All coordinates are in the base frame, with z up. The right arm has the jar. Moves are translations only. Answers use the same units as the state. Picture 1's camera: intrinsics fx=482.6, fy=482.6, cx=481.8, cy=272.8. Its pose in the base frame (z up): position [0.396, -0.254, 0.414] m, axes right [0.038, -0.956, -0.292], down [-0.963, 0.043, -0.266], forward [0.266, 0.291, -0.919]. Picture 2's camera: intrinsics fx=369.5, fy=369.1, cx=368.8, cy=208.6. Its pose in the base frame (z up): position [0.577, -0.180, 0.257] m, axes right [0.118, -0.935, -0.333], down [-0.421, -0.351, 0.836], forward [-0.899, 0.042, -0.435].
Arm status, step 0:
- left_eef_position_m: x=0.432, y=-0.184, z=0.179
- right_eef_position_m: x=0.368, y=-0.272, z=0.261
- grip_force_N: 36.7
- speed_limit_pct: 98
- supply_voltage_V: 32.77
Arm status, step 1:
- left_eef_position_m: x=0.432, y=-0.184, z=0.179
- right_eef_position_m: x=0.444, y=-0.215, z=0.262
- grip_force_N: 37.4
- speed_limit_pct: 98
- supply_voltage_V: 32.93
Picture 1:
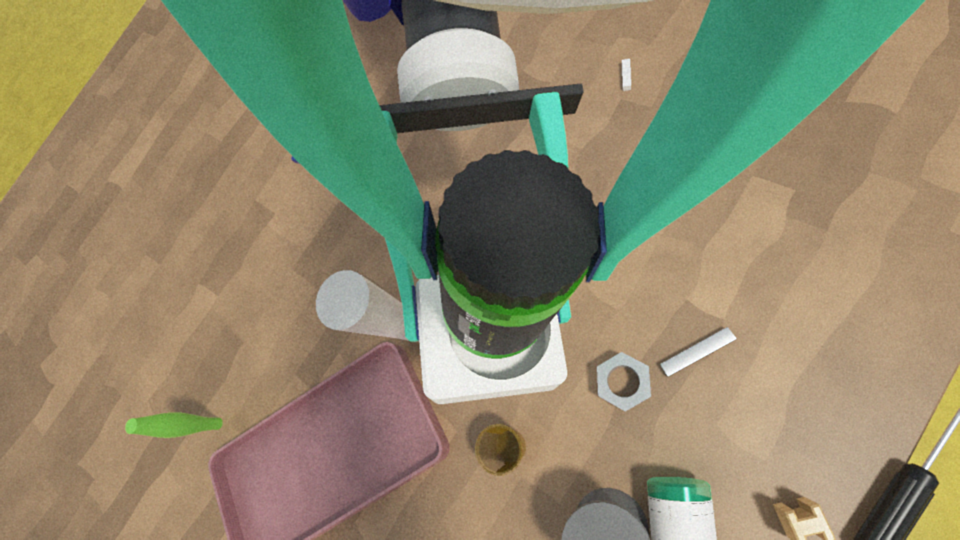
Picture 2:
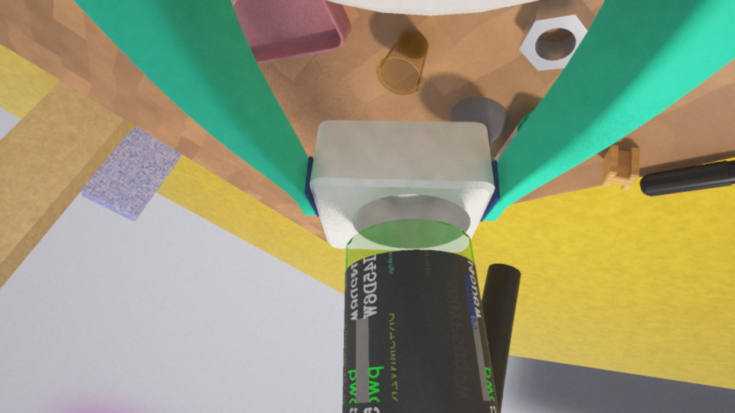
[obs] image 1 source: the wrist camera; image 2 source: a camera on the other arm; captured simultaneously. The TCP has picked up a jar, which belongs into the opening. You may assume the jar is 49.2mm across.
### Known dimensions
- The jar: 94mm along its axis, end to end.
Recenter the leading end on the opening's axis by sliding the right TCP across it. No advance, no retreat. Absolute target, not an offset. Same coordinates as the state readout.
x=0.437, y=-0.218, z=0.262

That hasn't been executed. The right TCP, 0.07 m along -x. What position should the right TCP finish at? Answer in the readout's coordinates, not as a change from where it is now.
x=0.374, y=-0.215, z=0.262
